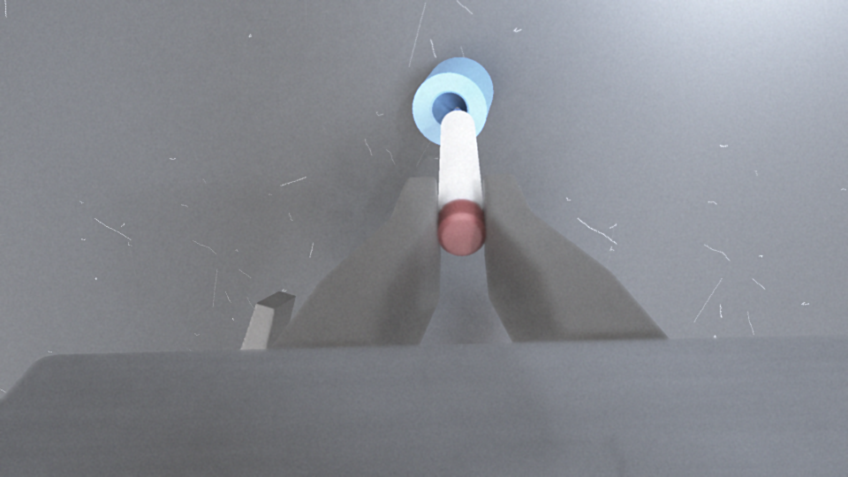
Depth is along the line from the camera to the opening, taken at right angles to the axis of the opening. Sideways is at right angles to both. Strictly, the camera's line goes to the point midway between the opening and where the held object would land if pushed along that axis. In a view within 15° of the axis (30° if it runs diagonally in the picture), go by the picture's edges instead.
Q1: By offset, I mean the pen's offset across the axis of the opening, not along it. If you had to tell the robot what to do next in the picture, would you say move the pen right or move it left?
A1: I'd say move it left.
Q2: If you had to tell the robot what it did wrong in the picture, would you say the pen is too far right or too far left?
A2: I'd say it's too far right.
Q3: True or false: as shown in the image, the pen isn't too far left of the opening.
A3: True
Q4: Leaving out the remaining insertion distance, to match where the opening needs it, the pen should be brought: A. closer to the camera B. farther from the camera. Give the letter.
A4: B
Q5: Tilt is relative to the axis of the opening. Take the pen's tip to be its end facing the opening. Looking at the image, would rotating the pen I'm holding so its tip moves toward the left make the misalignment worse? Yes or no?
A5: Yes
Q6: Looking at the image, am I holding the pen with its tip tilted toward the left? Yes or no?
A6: Yes
